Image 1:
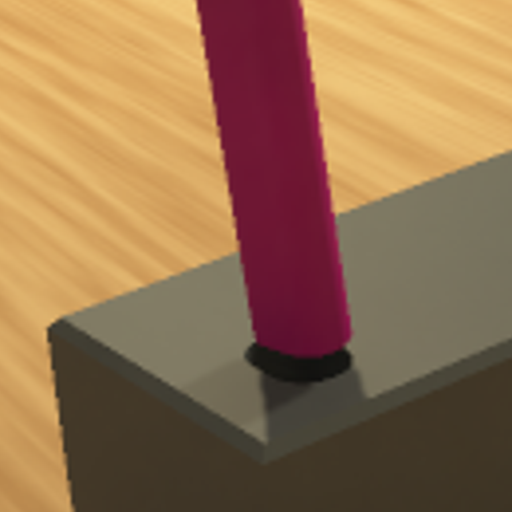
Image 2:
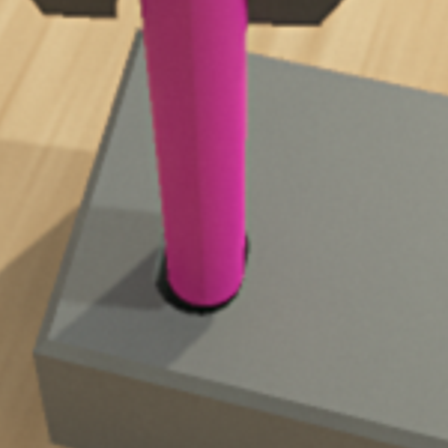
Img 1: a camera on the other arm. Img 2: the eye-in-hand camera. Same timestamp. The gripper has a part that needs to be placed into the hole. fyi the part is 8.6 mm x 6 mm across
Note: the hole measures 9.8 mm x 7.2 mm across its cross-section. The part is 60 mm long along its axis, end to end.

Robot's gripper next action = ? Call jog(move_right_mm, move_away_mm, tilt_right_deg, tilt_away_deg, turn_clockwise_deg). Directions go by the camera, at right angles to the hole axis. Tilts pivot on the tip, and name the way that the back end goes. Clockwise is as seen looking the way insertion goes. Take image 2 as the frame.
jog(-0.3, 0.4, 4, 0, 12)
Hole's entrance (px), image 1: (298, 356)
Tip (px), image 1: (302, 334)
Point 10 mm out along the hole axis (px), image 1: (287, 243)
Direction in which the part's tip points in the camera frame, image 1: [0.17, 0.90, 0.40]
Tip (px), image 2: (206, 254)
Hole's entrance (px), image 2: (201, 259)
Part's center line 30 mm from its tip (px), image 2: (196, 37)
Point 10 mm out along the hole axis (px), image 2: (208, 204)
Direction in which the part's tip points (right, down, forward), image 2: [0.06, 0.56, 0.82]
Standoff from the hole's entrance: 2 mm
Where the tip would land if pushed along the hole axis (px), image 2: (204, 265)
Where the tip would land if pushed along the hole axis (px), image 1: (304, 356)
